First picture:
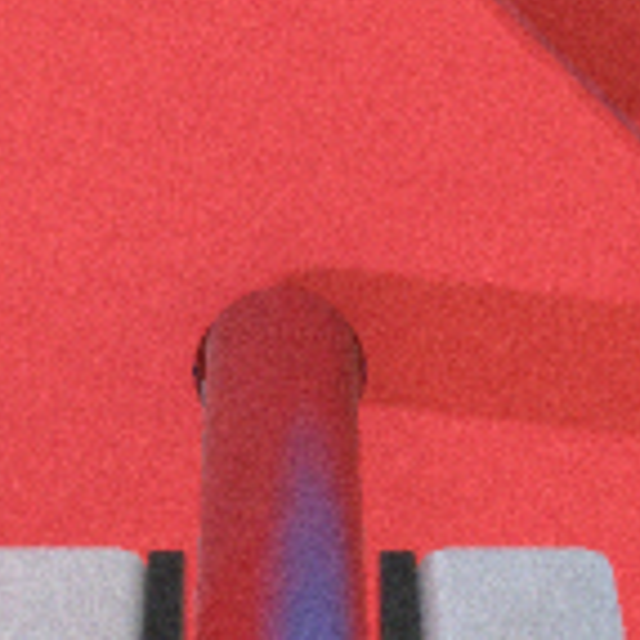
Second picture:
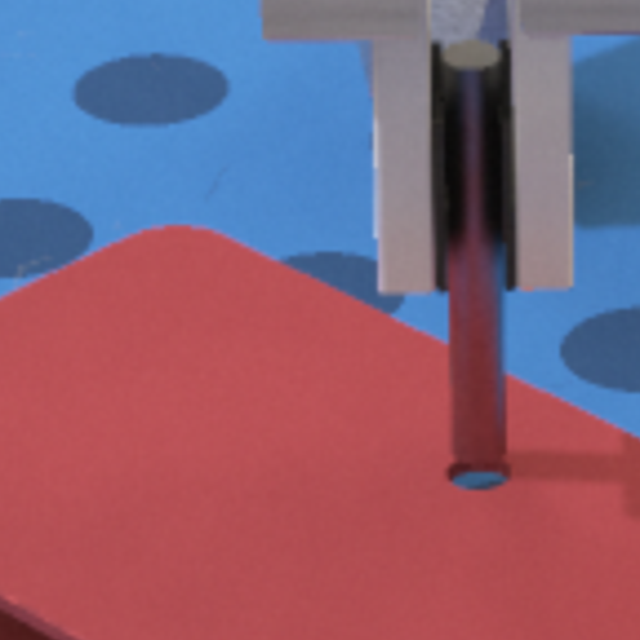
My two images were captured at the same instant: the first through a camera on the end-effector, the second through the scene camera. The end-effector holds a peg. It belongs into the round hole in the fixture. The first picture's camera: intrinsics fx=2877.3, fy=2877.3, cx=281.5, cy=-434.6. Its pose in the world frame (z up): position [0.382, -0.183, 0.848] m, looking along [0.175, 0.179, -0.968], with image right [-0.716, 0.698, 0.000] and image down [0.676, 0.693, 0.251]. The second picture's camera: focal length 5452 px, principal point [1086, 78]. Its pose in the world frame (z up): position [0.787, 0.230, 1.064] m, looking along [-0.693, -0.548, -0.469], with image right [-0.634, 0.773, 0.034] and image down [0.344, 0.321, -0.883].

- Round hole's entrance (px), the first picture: [280, 372]
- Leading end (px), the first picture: [280, 352]
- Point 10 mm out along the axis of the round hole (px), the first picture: [279, 507]
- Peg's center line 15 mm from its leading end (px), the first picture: [281, 583]
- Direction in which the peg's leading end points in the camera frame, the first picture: [0.00, -0.29, 0.96]
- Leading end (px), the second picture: [479, 449]
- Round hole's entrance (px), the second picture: [479, 472]
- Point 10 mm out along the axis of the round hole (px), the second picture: [477, 396]
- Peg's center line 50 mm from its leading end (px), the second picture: [471, 63]
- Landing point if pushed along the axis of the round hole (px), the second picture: [479, 463]
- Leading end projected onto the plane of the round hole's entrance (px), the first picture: [280, 329]

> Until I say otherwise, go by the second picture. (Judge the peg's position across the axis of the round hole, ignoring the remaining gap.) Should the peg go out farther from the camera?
No

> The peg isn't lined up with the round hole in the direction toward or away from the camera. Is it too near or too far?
Too far

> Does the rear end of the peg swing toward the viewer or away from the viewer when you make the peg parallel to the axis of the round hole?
Away
